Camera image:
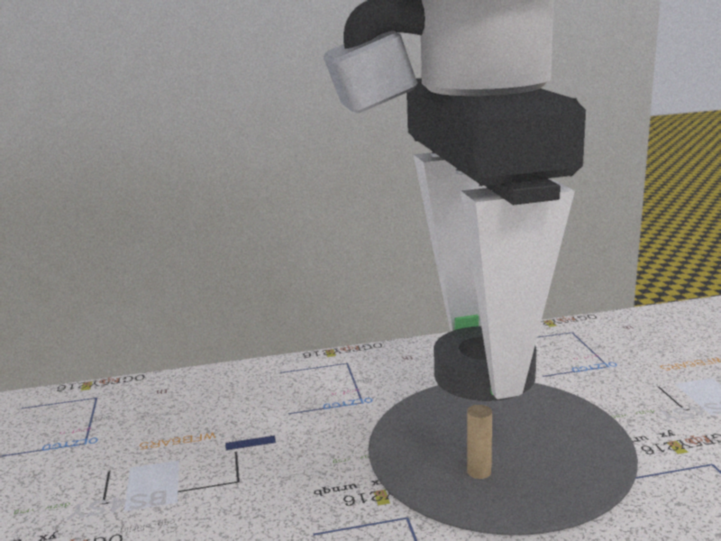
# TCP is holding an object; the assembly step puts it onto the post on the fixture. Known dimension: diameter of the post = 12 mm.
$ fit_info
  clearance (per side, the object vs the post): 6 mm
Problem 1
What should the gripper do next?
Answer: It's lined up and straight, so slide it straight on.
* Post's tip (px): (479, 411)
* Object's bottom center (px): (484, 375)
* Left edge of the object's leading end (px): (434, 373)
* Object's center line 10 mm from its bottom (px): (484, 356)
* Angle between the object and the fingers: 0°
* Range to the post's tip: 38.2 cm
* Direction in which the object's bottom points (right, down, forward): [0.05, 0.93, 0.36]
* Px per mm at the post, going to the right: 2.1
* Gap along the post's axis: 19.6 mm
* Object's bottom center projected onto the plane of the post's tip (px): (484, 410)
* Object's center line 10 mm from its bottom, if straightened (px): (484, 356)
